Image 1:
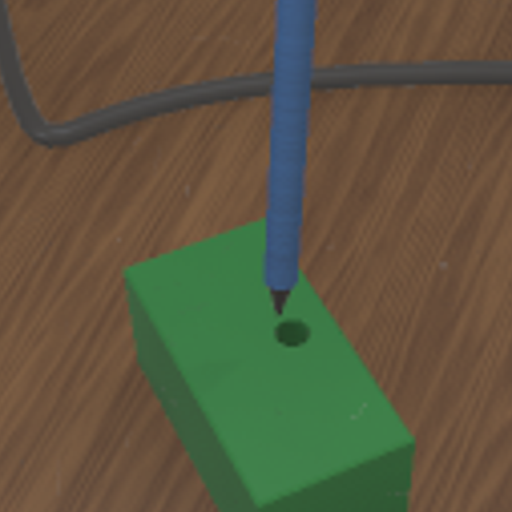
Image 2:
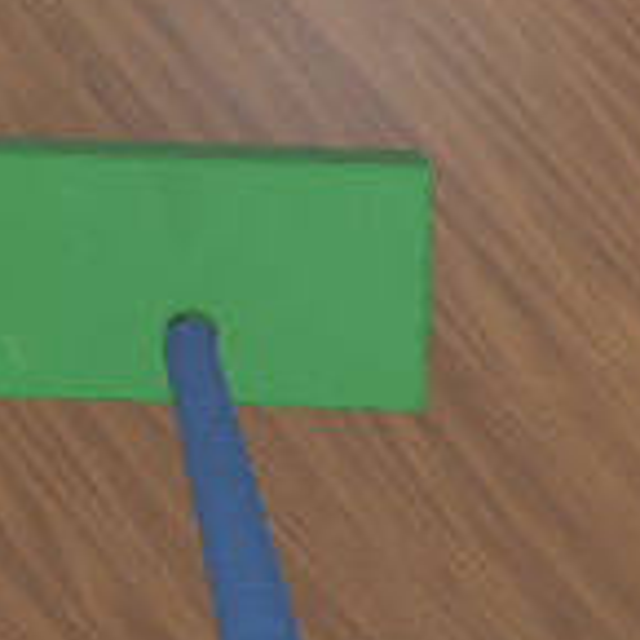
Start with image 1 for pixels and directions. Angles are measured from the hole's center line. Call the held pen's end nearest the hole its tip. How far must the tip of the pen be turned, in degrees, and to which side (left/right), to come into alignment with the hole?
4 degrees, right
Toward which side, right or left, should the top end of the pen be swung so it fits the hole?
left
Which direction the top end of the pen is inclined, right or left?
It is inclined to the right.
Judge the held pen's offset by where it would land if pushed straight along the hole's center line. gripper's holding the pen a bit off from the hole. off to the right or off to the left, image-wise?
to the left
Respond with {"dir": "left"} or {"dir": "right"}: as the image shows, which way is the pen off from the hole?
{"dir": "left"}
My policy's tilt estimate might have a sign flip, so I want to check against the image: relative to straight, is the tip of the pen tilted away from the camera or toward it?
The tip is tilted toward the camera.
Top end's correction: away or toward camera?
toward
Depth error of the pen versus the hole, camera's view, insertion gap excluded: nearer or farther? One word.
nearer
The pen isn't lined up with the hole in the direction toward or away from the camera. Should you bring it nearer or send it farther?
Farther
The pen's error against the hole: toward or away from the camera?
Toward
